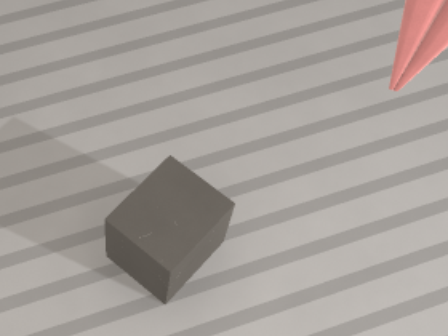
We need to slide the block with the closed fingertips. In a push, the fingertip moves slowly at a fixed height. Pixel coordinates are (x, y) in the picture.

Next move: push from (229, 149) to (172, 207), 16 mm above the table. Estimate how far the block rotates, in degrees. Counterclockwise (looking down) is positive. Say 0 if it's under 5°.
15
